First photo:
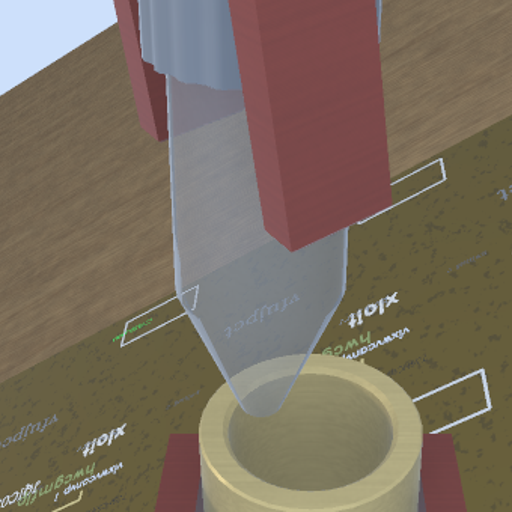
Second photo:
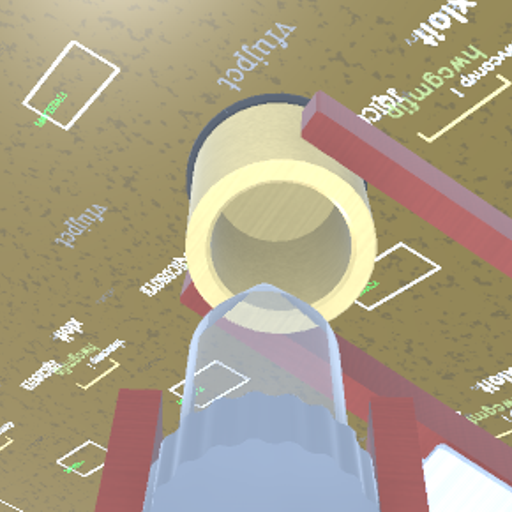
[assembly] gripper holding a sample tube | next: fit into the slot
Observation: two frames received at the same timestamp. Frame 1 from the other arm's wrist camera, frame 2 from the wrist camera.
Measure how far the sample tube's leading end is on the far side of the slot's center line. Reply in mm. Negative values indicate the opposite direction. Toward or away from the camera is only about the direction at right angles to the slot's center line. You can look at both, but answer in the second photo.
7
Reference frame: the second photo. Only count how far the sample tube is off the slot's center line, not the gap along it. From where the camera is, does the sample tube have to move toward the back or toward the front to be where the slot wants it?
front
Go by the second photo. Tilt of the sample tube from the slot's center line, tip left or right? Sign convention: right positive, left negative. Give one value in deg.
1
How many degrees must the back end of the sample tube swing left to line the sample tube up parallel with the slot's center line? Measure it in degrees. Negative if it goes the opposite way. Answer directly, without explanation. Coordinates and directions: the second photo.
-1
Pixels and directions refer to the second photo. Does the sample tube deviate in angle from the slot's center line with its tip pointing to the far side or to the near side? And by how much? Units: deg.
far side, 2°
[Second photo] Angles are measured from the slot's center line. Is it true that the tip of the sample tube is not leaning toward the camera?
Yes
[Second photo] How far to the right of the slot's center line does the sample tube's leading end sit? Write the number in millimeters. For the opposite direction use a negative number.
-3
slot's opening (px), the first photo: [310, 424]
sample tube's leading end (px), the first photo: [261, 403]
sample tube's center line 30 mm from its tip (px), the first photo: [260, 235]
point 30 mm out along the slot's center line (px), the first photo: [310, 266]
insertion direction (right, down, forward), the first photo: [0.00, 0.89, 0.46]
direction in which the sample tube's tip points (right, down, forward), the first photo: [-0.02, 0.91, 0.42]
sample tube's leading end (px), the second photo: [264, 299]
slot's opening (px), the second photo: [281, 249]
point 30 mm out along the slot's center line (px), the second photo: [286, 332]
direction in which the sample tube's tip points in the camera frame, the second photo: [0.01, -0.27, 0.96]
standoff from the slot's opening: 6 mm
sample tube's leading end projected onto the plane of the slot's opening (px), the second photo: [264, 284]
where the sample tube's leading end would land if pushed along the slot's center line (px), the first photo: [261, 430]
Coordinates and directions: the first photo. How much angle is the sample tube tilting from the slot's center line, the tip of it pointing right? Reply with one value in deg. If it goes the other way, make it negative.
-1
